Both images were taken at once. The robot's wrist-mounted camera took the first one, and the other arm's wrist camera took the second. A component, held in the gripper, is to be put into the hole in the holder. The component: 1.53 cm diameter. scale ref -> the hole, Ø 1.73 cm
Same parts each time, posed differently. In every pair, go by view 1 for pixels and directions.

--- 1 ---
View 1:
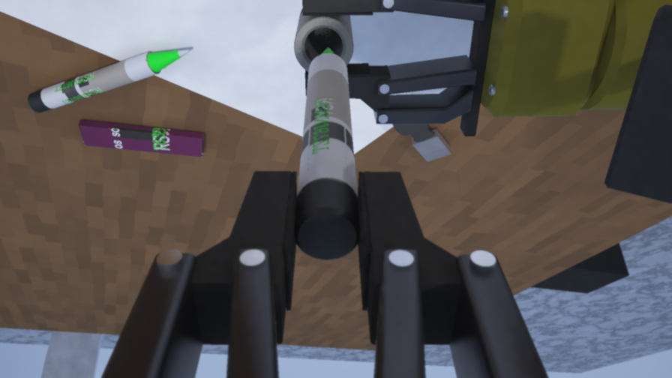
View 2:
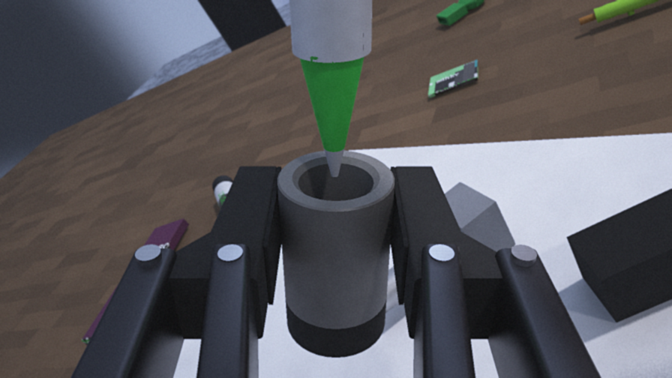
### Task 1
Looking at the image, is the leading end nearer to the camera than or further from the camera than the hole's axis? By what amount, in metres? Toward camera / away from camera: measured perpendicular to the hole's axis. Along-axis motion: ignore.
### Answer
0.0002 m further

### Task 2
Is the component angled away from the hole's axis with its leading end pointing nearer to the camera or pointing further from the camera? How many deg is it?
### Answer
1.1 degrees nearer

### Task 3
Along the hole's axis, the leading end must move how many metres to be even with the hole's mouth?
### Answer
0.0016 m

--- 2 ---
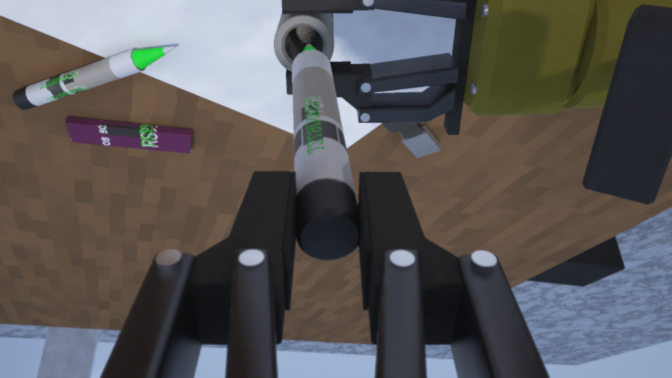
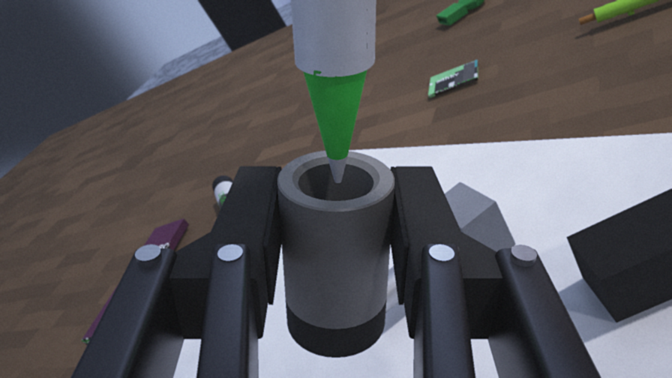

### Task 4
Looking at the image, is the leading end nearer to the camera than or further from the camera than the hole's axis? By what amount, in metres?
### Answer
0.0008 m nearer

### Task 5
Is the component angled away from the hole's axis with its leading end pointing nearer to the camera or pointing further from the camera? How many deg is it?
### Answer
0.8 degrees nearer

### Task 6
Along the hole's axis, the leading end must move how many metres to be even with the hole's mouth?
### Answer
0.0002 m

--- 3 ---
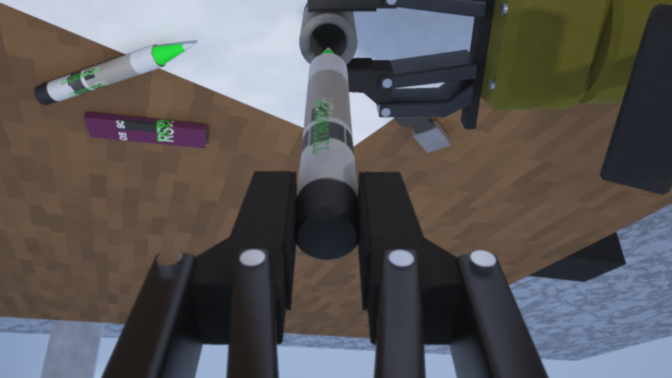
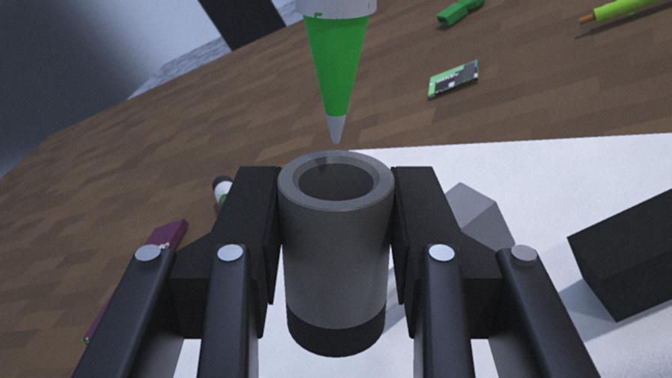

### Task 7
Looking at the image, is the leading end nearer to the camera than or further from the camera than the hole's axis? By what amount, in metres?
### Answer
0.0000 m

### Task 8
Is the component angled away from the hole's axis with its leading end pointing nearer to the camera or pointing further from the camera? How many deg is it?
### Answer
0.0 degrees

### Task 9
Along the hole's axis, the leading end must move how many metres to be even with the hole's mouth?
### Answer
0.0088 m

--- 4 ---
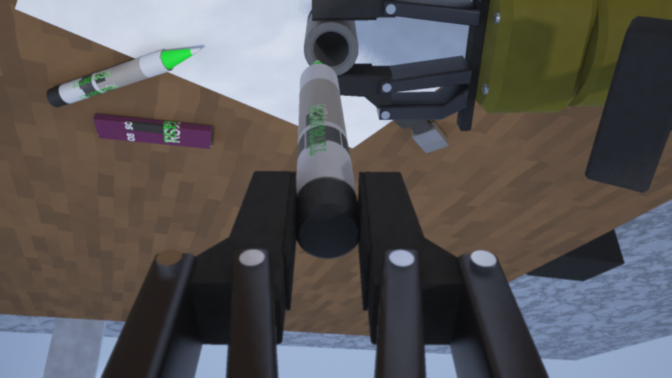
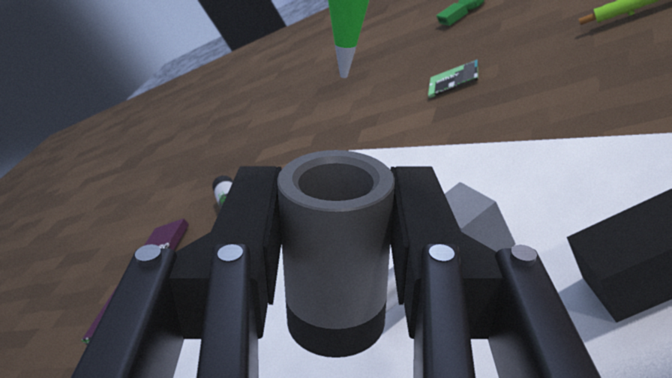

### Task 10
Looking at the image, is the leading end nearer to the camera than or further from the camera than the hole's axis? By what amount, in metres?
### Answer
0.0014 m nearer

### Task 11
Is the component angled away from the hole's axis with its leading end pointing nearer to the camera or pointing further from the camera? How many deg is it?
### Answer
2.8 degrees further

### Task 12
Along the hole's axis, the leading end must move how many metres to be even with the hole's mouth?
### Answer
0.0215 m

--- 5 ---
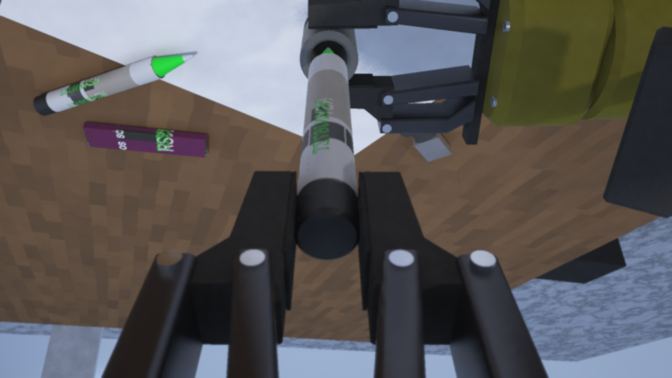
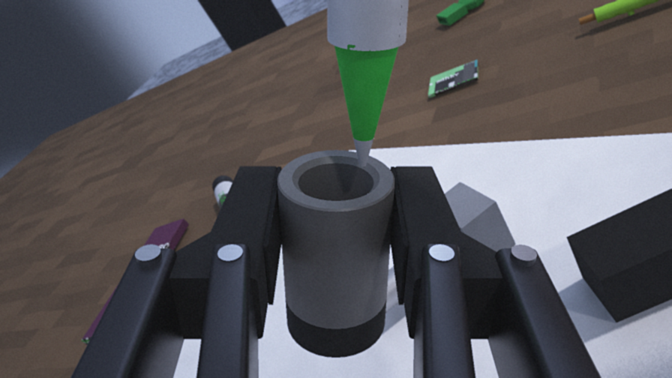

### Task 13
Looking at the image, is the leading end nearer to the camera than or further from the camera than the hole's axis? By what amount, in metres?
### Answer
0.0060 m nearer

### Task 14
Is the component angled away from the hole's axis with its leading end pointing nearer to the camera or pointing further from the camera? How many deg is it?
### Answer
0.0 degrees

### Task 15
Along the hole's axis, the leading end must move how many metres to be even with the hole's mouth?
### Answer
0.0030 m
